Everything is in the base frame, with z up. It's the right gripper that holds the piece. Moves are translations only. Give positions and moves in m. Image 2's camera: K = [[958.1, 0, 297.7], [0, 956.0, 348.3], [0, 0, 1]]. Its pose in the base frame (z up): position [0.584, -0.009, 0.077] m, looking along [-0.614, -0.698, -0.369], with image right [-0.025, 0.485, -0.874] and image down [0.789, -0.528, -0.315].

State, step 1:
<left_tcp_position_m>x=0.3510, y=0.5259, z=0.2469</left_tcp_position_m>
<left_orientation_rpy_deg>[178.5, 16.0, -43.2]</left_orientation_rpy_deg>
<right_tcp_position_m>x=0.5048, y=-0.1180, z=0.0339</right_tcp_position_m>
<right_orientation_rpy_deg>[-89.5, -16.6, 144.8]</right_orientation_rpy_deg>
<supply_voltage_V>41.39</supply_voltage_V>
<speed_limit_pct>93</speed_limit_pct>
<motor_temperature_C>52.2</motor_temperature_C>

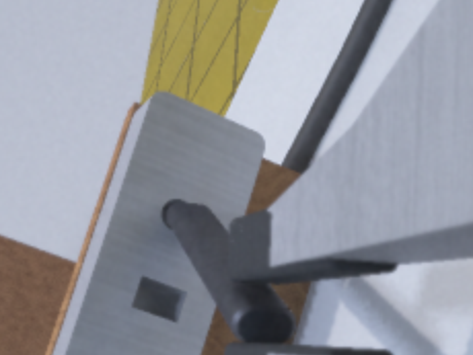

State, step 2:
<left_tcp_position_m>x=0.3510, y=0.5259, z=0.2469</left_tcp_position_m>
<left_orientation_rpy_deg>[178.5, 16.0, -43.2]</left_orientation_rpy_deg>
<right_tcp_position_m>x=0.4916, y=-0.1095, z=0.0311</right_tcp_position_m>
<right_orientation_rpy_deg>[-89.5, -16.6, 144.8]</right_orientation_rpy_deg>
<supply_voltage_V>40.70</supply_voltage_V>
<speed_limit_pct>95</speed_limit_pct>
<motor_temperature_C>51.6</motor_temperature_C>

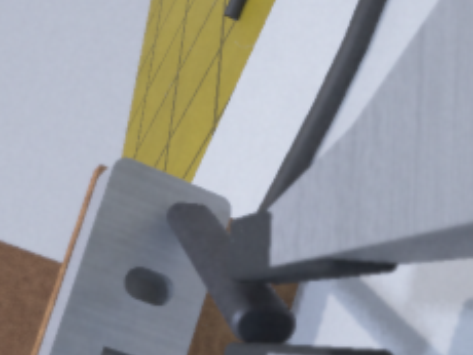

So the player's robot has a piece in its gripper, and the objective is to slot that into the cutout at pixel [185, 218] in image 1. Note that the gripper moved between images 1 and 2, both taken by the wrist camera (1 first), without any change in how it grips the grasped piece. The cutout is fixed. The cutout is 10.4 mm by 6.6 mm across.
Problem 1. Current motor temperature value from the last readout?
51.6 C
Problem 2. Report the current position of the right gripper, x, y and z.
x=0.4916, y=-0.1095, z=0.0311
